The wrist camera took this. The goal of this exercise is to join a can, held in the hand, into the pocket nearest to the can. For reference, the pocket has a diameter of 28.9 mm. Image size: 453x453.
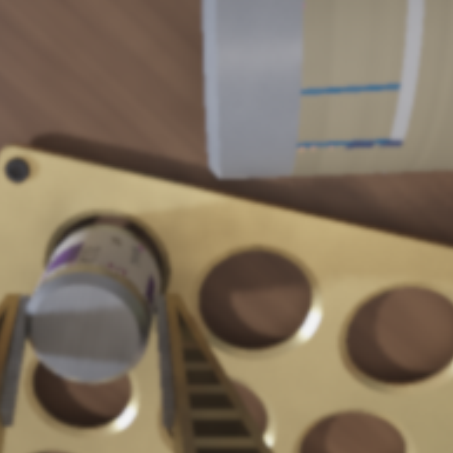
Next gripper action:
It's lined up and straight, so push it straight in.

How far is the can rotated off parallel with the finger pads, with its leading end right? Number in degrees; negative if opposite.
8
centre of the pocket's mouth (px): [106, 269]
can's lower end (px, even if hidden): [106, 273]
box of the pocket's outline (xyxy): [51, 216, 162, 318]
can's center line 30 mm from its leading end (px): [85, 332]
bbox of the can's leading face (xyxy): [60, 230, 152, 314]
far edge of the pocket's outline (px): [90, 315]
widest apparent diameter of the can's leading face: 93 px
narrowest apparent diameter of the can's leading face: 83 px
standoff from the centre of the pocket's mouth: 2.4 mm
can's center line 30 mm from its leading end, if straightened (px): [85, 332]
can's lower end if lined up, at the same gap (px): [105, 273]
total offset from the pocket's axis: 0.3 mm
